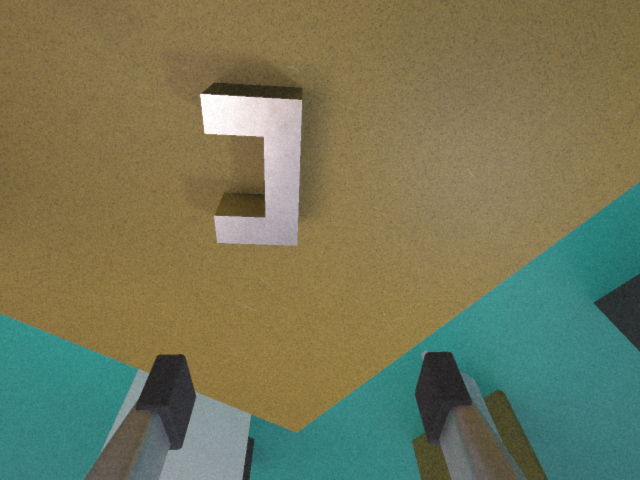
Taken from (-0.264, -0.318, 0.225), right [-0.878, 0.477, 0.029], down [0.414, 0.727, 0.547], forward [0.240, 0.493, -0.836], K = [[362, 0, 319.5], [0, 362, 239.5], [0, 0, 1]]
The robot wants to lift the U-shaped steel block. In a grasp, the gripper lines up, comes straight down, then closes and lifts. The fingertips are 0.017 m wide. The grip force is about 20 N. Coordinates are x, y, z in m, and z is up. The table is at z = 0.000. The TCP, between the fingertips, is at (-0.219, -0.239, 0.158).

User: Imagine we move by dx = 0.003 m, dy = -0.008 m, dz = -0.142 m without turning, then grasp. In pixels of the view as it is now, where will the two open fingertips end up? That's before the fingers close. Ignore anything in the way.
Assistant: (241, 169) and (350, 170)

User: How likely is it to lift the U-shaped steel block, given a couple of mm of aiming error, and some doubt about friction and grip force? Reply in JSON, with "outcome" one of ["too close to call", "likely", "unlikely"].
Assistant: {"outcome": "likely"}
